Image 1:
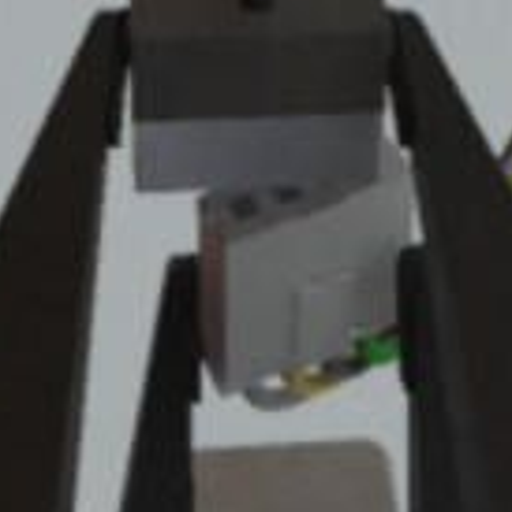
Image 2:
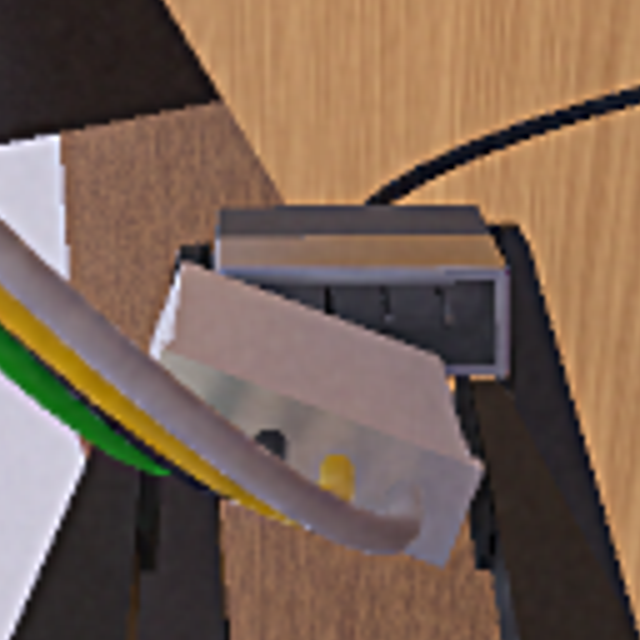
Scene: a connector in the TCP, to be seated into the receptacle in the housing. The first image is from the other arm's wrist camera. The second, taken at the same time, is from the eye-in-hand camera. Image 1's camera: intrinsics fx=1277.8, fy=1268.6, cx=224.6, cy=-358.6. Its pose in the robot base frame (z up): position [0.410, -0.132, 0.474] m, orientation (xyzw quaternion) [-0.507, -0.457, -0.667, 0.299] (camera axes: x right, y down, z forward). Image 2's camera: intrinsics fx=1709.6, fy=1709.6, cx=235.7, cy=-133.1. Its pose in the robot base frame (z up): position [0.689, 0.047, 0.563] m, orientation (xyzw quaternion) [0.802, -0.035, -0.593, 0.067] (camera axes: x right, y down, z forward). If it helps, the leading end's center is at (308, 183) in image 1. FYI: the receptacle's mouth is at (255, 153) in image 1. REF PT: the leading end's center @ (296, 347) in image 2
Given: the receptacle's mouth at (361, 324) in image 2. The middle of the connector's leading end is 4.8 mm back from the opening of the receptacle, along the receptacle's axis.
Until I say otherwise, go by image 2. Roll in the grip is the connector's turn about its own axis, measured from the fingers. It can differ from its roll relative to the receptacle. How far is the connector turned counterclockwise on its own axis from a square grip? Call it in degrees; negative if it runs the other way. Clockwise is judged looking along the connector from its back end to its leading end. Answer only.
-22
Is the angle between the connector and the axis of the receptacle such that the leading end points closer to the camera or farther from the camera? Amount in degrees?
0 degrees
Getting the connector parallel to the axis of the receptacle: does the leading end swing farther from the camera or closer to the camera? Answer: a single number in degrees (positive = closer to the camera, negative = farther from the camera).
0
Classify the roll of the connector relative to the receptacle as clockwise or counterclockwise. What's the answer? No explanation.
Clockwise
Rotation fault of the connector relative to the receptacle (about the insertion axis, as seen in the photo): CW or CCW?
CW
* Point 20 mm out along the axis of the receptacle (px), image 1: (254, 267)
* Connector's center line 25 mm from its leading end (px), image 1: (303, 320)
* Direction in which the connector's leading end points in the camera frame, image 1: [0.00, -0.91, -0.40]
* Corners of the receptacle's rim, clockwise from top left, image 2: (225, 283), (496, 280), (496, 365), (227, 368)
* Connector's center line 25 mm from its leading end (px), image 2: (302, 450)
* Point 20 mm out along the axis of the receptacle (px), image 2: (374, 399)
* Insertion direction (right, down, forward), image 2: [0.01, -0.07, 1.00]
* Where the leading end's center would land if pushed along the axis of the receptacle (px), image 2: (295, 330)
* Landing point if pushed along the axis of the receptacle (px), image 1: (309, 154)
